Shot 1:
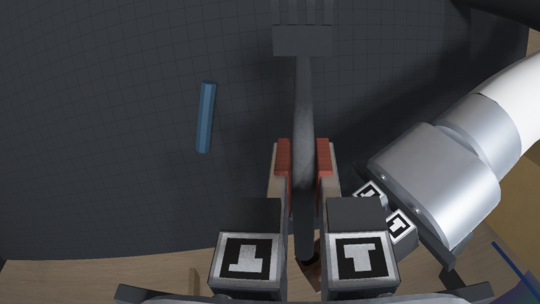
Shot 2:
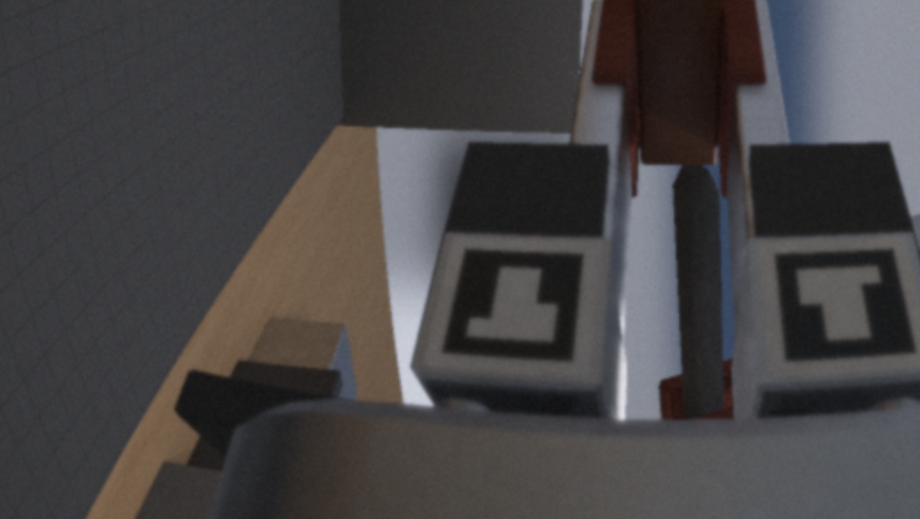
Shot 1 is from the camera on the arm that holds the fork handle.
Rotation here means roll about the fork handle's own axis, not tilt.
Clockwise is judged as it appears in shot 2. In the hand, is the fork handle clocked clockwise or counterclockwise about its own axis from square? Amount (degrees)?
5° counterclockwise
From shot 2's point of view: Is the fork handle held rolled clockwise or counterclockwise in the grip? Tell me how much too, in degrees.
5° counterclockwise
